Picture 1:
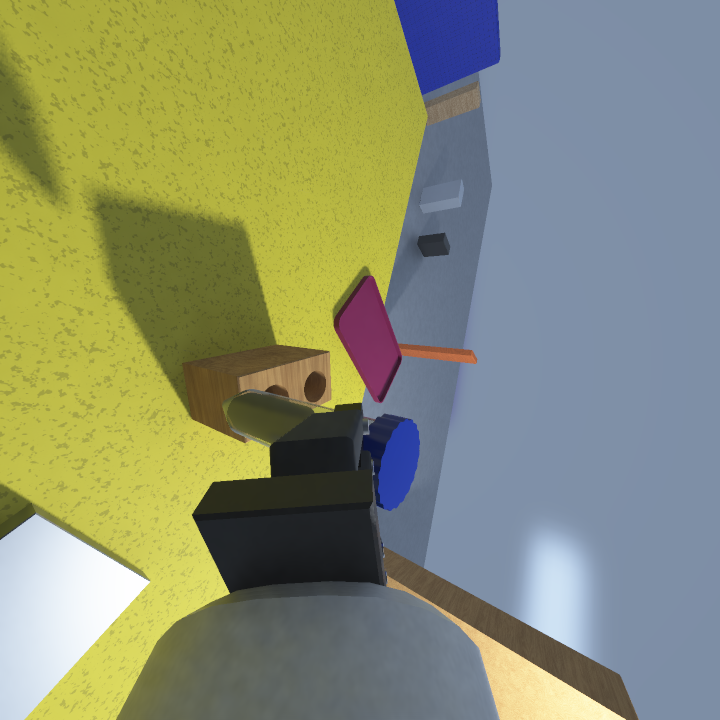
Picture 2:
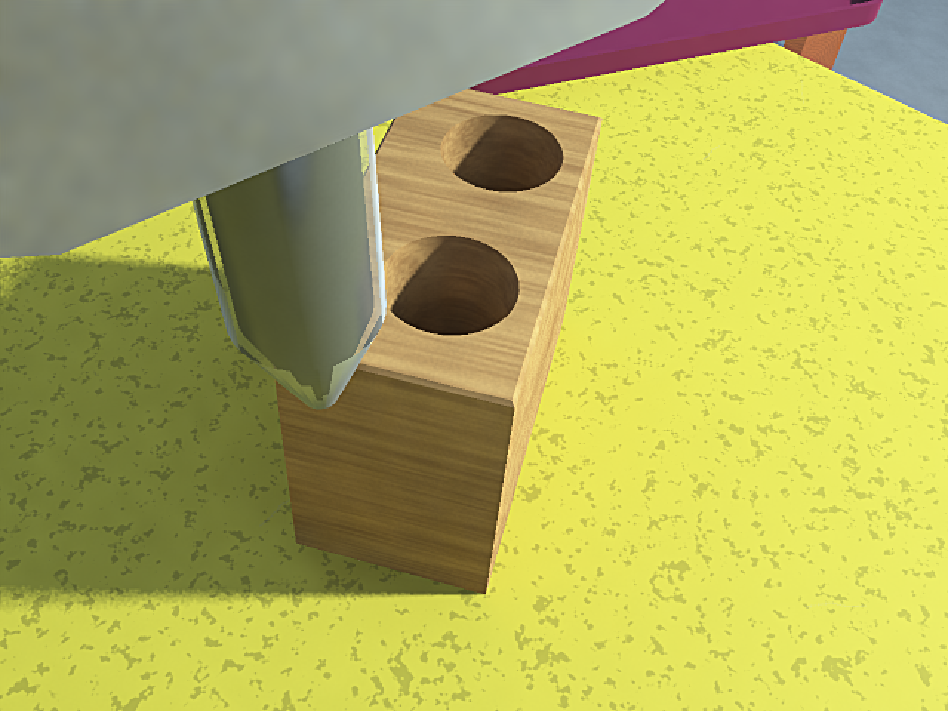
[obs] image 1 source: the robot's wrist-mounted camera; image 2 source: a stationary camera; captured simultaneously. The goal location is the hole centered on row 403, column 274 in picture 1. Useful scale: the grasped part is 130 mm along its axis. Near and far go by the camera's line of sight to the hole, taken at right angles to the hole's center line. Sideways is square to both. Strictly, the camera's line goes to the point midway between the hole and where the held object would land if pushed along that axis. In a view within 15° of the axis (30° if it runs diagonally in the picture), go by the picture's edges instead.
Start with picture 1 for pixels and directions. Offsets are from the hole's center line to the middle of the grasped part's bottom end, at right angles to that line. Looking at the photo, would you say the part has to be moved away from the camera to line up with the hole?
Yes
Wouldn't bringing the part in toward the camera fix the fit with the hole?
No
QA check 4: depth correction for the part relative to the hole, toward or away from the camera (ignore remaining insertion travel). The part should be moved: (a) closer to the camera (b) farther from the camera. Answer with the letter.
b
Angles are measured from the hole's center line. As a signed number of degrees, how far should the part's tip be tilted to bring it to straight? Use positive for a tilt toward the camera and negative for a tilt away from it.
+3°
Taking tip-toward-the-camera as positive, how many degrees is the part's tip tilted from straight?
-3 degrees
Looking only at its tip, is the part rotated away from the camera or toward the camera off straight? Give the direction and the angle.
Away from the camera, 3°
